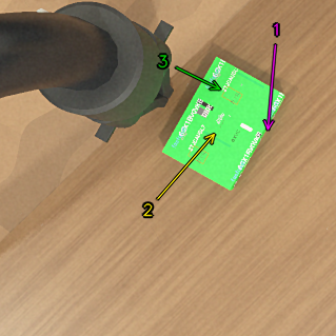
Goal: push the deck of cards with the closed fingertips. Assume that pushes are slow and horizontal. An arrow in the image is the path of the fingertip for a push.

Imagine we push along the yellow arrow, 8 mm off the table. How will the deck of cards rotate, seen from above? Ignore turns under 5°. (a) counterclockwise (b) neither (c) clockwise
b
